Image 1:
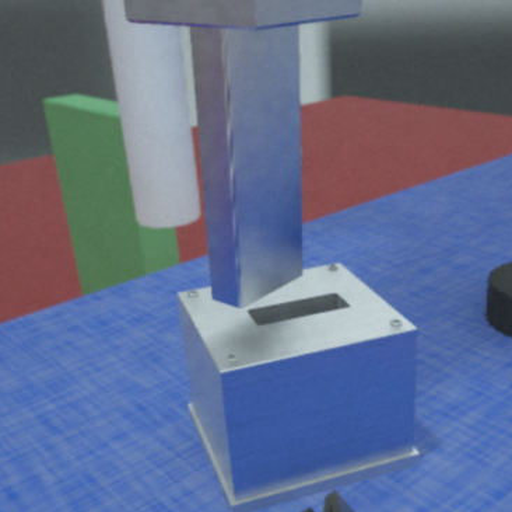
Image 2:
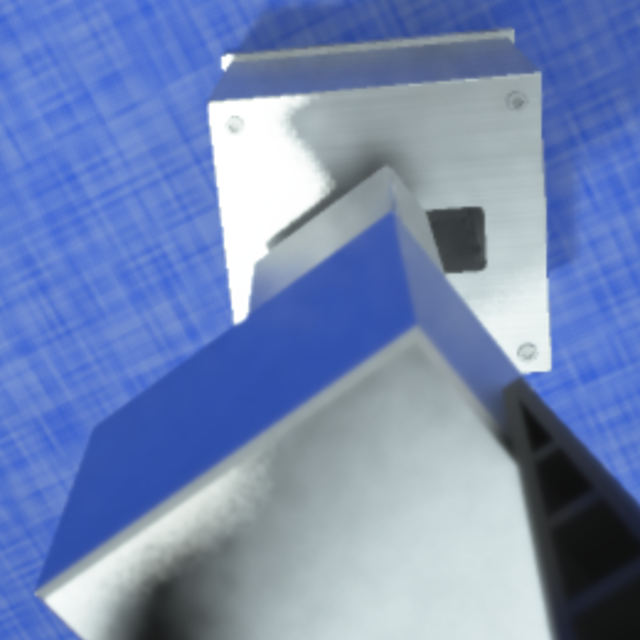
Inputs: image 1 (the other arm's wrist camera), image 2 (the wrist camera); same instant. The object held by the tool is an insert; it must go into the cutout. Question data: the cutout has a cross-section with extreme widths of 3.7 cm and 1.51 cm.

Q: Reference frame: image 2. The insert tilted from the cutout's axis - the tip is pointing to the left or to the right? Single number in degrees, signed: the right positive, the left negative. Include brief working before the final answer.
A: Tip at [339, 241]
50 mm back along its center line: [345, 337]
If it were straight, that would be at [338, 330]
The difference has a component of 6.6 px to the right
At about 5.82 px/mm, that's 6.6 / 5.82 = 1.1 mm
Its back end leans asin(1.1 / 50) = 1° that way, so its tip points to the left
Final answer: -1

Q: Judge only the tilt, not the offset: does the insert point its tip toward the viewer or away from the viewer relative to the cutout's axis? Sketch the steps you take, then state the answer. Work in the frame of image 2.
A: If it were straight, the insert would be seen about 18° from end-on
It's seen about 19° from end-on
Its back end leans 19 - 18 = 1° away from the viewer, so its tip points toward the viewer
Final answer: toward

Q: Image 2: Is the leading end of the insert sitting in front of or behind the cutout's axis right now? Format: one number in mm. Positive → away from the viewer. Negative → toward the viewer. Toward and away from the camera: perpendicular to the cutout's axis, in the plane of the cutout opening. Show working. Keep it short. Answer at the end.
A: Image 2: tip at [339, 241], cutout at [401, 245]
Image 1: tip at [258, 286], cutout at [298, 308]
Let g be the gap along the axis, d the offset away from image 2's camera, and s the offset to the right in image 2
s ≈ -13.4 mm
In image 2 it looks -2.8 mm out along the axis: 0.31 g + 0.95 d + 0.08 s = -2.8
In image 1 it looks 8.9 mm out along the axis: 0.91 g - 0.4 d + 0.14 s = 8.9
Solving: g = 9.7 mm, d = -5.0 mm
Final answer: -5.0

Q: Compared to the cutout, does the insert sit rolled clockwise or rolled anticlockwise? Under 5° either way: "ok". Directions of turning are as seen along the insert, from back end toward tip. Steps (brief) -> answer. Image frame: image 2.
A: Across its tip, its midline runs from [271, 290] to [408, 190]
Matched to the cutout, that would run from [253, 248] to [425, 233]
So it's rolled about 33° anticlockwise
Final answer: anticlockwise

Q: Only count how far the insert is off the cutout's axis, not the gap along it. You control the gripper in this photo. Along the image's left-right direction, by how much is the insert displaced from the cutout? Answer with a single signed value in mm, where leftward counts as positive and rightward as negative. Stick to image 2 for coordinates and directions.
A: +13.4 mm

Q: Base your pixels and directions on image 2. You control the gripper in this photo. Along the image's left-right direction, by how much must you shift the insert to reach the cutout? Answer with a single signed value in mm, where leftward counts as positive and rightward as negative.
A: -13.4 mm

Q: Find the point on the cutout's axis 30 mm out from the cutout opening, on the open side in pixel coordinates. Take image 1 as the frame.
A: [294, 231]

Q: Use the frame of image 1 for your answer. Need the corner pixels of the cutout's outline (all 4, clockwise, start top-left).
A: [245, 310], [336, 292], [352, 306], [257, 326]

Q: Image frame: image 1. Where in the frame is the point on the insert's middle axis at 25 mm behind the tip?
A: [255, 221]

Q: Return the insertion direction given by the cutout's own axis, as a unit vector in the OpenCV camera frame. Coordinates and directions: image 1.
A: [0.05, 0.89, 0.46]

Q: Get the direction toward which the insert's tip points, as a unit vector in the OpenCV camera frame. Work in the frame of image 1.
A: [0.01, 0.88, 0.48]

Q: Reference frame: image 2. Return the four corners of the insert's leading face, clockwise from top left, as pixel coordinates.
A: [249, 265], [387, 163], [429, 216], [292, 315]

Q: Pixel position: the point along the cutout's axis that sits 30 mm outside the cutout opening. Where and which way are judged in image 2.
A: [408, 292]

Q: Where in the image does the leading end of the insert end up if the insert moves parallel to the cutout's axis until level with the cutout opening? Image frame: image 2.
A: [339, 227]

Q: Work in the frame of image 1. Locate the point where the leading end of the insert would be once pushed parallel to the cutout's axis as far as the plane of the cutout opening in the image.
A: [260, 309]
